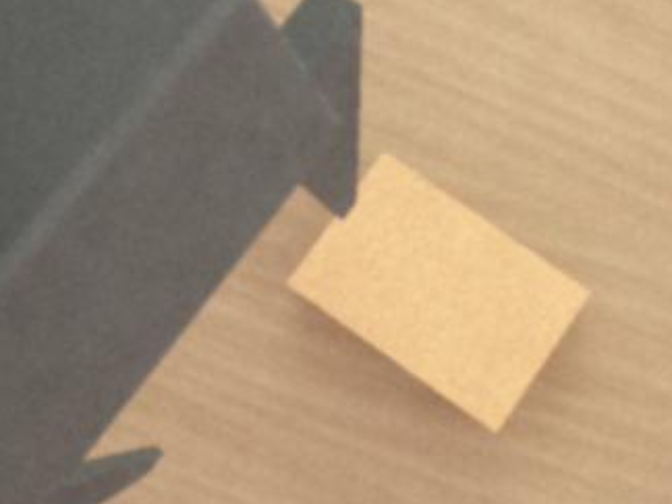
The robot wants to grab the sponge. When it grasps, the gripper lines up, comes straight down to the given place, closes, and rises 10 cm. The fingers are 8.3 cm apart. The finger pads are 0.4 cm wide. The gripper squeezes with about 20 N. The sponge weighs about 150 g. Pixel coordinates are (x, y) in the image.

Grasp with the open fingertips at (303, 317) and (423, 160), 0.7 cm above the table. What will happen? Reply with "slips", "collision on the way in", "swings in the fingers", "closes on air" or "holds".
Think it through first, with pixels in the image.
Way in: clear.
The fingers overlap it by 2.1 cm from their tips.
Width at the pads: 6.4 cm
Once gripped, the pads press on it head-on.
Weight: about 150 g
Center of mass: (441, 291), 4.0 cm horizontally from the middle of where it's gripped
The pads can hold that.
Answer: holds
